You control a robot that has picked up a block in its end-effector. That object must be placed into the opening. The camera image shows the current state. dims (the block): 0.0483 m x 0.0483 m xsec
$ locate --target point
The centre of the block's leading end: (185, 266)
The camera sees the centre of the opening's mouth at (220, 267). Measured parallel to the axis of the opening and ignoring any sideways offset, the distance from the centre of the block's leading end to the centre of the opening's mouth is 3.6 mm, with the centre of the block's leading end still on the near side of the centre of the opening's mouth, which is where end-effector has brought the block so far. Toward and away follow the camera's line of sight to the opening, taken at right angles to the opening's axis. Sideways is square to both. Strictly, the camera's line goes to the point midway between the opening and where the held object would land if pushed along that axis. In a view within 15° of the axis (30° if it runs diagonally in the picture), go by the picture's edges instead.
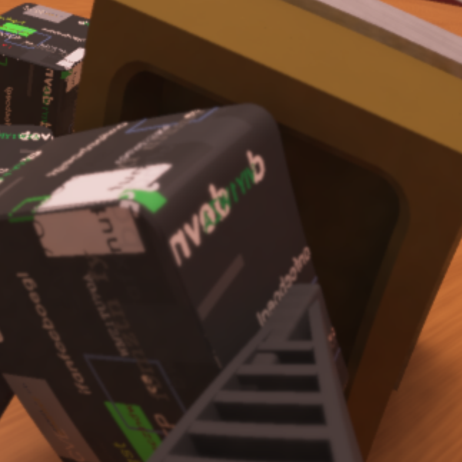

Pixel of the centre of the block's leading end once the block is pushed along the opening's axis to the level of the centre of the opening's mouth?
(196, 255)
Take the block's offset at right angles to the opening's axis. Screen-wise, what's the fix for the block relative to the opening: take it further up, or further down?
Take it further down on the screen.
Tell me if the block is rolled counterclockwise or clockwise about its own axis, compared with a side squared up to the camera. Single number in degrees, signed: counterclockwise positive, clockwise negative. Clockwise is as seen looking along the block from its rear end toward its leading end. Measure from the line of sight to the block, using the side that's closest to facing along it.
-34
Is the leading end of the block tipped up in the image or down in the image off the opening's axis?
Up
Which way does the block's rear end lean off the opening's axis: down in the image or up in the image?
Down
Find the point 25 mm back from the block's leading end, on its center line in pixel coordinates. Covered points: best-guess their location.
(100, 376)
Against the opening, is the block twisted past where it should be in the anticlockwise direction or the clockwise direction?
anticlockwise
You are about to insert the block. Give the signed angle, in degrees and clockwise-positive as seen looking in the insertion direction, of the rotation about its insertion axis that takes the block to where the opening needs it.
+29°
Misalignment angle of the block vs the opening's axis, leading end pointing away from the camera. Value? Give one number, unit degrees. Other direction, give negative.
-4
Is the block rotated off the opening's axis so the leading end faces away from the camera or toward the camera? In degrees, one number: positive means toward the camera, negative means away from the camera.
+4
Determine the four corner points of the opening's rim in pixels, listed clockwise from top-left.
(121, 64), (407, 194), (328, 428), (102, 320)
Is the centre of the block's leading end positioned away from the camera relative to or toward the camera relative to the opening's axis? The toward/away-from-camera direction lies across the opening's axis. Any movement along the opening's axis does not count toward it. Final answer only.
Away
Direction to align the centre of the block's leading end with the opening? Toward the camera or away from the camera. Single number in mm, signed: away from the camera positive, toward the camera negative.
-2.3
